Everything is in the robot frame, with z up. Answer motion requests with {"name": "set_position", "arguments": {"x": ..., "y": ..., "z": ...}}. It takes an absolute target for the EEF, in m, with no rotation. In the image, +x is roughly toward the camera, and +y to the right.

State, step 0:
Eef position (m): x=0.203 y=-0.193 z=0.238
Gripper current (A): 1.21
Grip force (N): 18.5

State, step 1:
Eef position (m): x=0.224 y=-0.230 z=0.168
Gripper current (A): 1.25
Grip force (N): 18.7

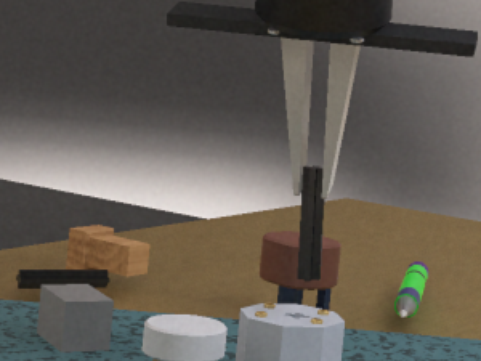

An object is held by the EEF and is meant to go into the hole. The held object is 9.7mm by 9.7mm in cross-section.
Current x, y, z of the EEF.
x=0.224 y=-0.230 z=0.168
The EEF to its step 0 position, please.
{"name": "set_position", "arguments": {"x": 0.203, "y": -0.193, "z": 0.238}}
